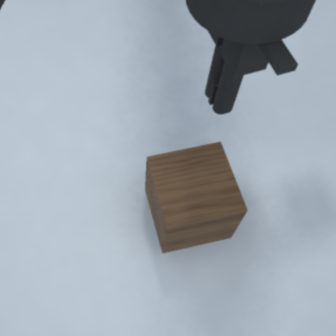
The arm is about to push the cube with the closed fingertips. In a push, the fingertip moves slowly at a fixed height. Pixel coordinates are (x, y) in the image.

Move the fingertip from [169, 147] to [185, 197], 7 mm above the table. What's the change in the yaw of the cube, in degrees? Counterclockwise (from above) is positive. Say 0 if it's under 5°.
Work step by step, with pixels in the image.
In the image, it goes mostly down.
The center of mass is at [190, 199]. Projected to the push's height, it's at [187, 209].
The push's line passes through the center of mass.
Pushing down, through the center of mass, slides it with almost no turn.
Answer: 0
